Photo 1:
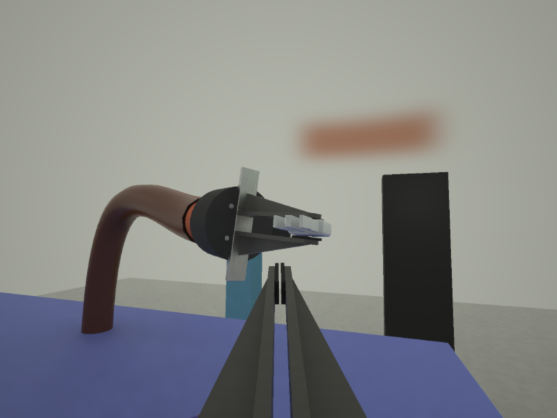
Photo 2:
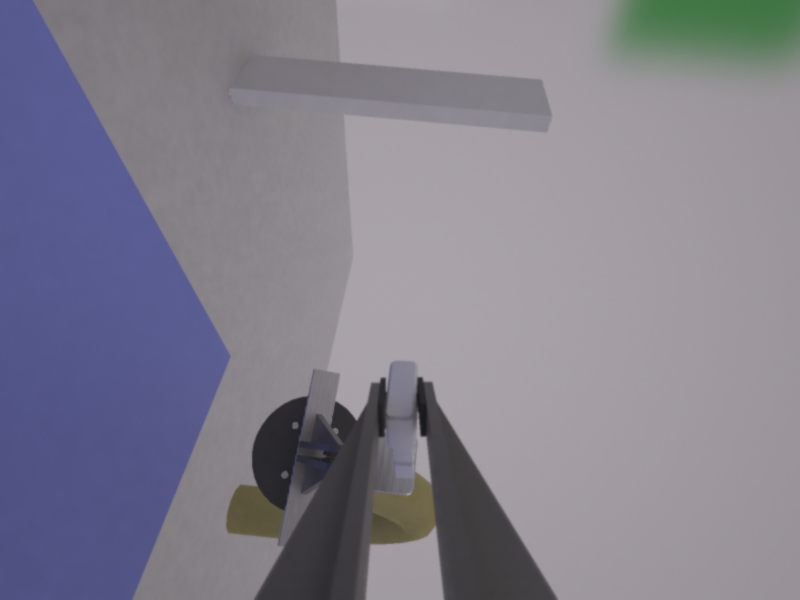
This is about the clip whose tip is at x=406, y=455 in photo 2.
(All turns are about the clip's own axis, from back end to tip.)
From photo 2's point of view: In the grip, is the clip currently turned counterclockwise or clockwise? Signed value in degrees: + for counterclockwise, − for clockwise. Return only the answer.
-5.1
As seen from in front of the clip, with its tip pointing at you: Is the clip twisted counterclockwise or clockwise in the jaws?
Counterclockwise
